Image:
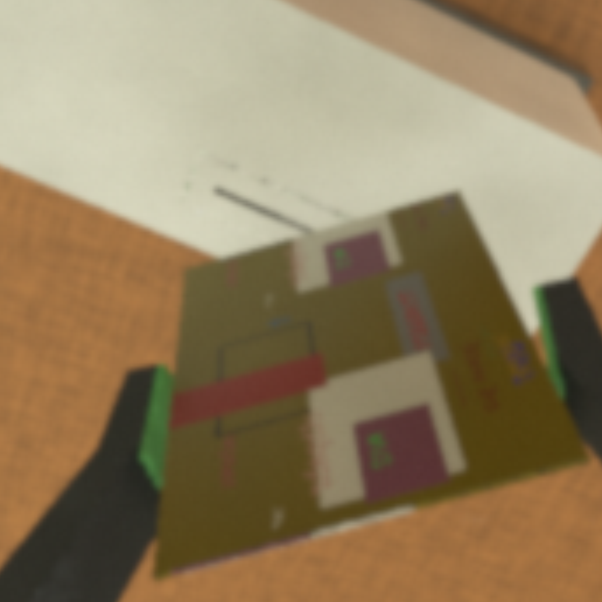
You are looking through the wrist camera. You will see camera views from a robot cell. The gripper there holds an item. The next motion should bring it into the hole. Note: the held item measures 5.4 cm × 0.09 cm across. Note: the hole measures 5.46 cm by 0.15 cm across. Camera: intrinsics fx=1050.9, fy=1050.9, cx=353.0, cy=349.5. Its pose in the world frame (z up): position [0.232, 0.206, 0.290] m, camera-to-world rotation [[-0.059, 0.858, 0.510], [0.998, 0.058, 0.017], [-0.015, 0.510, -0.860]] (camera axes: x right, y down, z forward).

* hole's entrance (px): (337, 243)
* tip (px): (321, 231)
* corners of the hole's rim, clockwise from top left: (219, 187), (453, 290), (450, 296), (216, 194)
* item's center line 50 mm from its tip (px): (344, 366)
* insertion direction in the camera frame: [0.01, -0.51, 0.86]
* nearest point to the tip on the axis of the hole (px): (335, 273)
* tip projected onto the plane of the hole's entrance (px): (324, 202)
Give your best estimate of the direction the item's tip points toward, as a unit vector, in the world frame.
[0.02, -0.11, -0.99]
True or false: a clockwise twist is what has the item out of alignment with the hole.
False
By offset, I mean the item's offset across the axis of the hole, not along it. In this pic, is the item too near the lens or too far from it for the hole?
Too near
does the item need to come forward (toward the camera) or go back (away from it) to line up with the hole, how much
back, 8.7 mm
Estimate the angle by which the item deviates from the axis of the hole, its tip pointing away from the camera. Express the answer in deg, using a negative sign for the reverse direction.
+1
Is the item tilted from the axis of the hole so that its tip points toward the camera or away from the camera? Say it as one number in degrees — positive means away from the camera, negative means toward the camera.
+1
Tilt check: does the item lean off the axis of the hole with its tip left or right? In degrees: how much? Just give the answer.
left, 6°
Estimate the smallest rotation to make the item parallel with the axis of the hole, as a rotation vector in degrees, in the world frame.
[6, 1, 0]
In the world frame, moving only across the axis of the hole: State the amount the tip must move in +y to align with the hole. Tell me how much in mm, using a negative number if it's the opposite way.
+3.1
